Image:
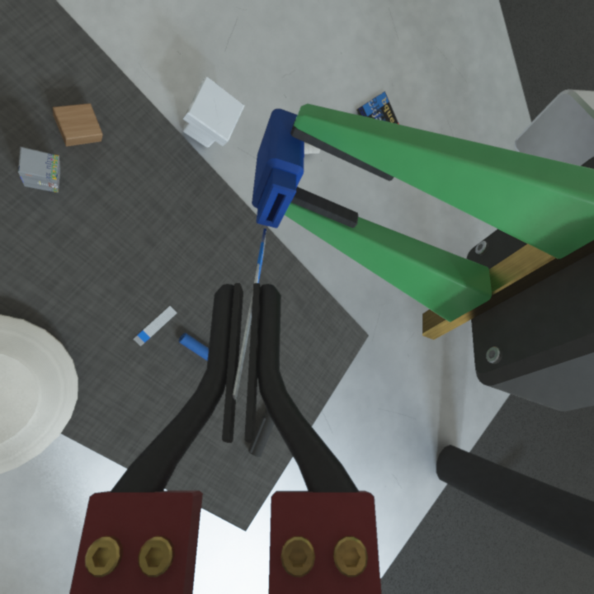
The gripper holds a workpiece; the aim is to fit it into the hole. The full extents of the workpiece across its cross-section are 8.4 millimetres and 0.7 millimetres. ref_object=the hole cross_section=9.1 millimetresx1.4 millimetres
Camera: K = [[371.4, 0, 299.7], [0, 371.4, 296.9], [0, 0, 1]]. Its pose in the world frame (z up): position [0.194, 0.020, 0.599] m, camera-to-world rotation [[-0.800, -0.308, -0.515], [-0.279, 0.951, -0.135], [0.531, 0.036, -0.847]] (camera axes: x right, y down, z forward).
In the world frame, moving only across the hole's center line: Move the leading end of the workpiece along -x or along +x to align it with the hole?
+x

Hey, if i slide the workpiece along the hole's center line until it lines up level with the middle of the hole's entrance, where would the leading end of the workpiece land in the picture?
(264, 238)

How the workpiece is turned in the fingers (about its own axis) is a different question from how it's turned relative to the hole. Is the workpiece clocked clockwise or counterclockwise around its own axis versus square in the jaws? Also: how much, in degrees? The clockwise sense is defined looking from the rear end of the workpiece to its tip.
8 degrees clockwise

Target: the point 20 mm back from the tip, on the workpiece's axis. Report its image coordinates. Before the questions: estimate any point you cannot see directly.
(250, 312)

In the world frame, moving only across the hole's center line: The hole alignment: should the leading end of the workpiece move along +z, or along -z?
+z

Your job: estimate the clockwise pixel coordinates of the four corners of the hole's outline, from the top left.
(278, 194), (284, 195), (271, 222), (265, 221)

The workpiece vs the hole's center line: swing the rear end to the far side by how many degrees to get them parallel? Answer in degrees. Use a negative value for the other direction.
-1

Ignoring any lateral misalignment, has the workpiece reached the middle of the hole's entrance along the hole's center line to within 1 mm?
yes

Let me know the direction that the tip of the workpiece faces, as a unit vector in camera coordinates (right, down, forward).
[0.10, -0.87, 0.49]

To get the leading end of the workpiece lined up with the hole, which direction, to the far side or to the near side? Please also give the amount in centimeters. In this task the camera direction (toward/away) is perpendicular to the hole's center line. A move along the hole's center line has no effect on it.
1.1 cm to the near side

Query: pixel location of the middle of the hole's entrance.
(274, 209)

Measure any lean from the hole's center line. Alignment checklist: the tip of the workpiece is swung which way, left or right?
right

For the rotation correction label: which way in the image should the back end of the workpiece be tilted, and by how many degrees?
Right, 4°

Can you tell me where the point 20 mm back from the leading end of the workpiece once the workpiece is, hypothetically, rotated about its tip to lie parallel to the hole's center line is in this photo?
(257, 312)

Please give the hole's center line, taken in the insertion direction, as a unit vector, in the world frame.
[0.00, -0.90, -0.43]

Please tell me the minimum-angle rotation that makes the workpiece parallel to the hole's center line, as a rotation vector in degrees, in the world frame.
[3, -2, 3]

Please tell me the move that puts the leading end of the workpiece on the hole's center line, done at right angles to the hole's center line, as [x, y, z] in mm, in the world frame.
[3.6, -4.4, 9.2]

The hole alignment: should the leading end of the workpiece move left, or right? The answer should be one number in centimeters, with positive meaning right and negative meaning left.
0.2

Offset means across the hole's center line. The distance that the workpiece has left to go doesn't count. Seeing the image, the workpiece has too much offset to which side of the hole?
The left

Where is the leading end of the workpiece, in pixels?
(264, 239)

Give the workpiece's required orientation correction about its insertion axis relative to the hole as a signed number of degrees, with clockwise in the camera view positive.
13°

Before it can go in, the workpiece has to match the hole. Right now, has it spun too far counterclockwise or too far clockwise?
counterclockwise

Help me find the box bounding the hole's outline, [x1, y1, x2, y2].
[265, 194, 284, 222]

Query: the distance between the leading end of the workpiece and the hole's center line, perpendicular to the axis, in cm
1.1
